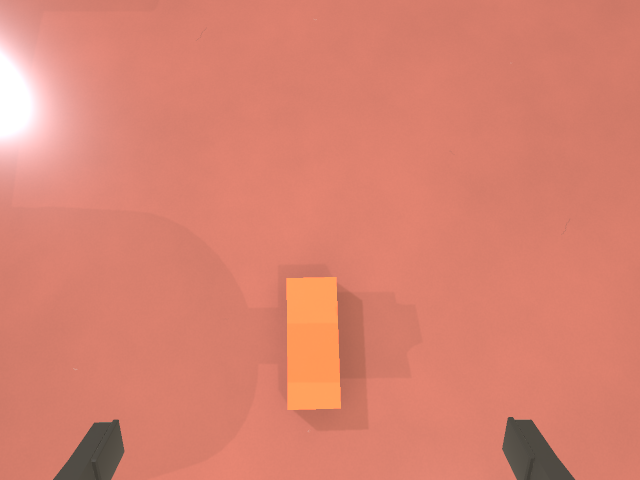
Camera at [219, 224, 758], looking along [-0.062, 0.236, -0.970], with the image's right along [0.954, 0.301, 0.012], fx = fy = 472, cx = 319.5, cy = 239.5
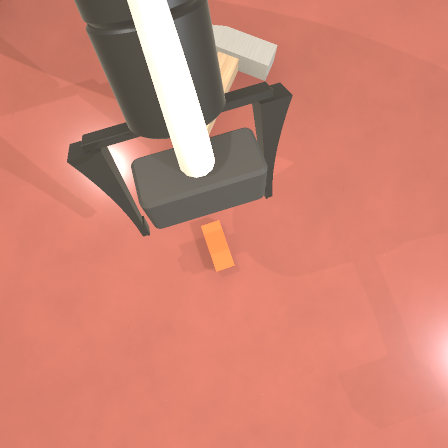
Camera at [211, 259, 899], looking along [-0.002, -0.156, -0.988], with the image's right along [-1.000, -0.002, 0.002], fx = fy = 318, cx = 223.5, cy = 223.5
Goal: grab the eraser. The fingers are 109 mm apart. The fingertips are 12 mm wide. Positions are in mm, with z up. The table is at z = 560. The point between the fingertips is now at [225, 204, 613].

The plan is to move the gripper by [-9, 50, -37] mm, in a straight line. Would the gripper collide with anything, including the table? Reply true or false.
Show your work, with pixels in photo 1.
Path of the gripper's tip: [314, 434] to [332, 279]
Height above the table: 53 mm to 16 mm
Nothing is in the way.
Answer: false
